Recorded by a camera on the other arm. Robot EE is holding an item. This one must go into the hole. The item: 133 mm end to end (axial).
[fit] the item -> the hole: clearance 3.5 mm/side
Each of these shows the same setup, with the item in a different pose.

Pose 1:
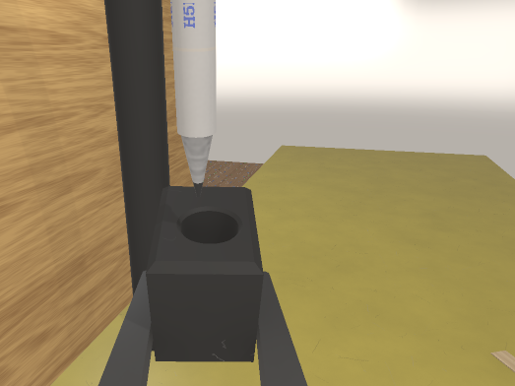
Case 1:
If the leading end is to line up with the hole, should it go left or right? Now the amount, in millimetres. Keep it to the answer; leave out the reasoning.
3 mm right
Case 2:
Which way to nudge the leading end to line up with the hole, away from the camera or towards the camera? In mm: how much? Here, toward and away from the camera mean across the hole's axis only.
3 mm away
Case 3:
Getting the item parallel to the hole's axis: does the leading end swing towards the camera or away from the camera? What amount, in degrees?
4° away
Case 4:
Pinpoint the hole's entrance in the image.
(209, 223)
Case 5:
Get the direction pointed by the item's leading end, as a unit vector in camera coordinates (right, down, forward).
[0.00, 0.84, 0.54]

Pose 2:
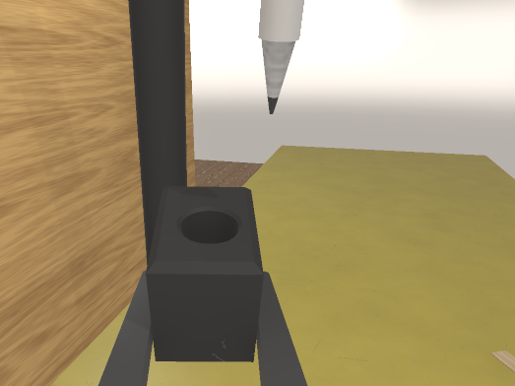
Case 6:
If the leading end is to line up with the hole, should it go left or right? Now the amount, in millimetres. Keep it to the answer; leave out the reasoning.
14 mm left
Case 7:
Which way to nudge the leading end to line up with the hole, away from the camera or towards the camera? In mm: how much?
6 mm towards
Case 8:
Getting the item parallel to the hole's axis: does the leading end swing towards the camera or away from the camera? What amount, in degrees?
0°
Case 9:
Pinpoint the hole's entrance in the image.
(209, 223)
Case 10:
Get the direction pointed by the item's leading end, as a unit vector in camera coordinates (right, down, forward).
[-0.02, 0.81, 0.59]

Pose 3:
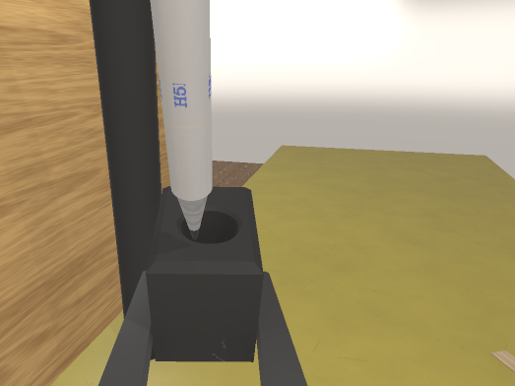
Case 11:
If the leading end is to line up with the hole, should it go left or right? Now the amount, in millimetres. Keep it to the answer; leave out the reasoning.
4 mm right
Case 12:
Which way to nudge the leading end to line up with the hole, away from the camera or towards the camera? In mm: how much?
10 mm away
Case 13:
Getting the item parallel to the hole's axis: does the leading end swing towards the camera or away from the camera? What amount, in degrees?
11° towards
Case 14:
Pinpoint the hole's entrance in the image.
(209, 223)
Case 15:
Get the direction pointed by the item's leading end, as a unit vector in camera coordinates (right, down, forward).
[0.00, 0.67, 0.74]

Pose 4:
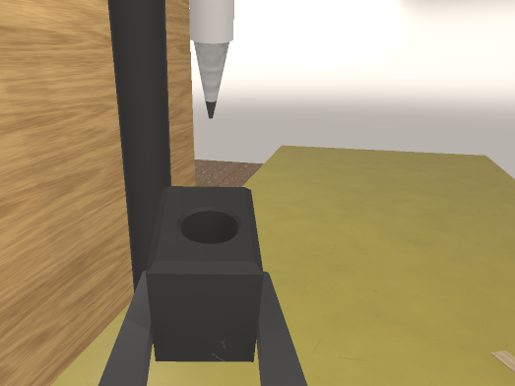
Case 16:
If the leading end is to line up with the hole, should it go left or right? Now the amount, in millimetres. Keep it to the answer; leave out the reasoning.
0 mm
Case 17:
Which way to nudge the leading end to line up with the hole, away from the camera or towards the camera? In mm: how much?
0 mm
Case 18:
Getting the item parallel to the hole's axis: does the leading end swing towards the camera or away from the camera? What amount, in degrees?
0°
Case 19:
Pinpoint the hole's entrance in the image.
(209, 223)
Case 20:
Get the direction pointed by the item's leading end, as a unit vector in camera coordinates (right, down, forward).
[-0.02, 0.81, 0.59]

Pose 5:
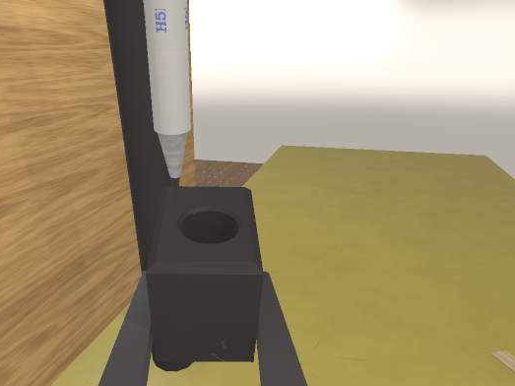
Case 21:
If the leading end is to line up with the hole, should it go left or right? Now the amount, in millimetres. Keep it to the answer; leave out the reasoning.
9 mm right
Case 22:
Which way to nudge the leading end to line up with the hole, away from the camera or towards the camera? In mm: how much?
3 mm towards
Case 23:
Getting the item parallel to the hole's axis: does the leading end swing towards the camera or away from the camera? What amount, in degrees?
3° away
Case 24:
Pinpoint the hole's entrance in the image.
(209, 223)
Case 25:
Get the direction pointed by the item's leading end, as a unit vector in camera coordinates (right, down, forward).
[0.00, 0.84, 0.55]
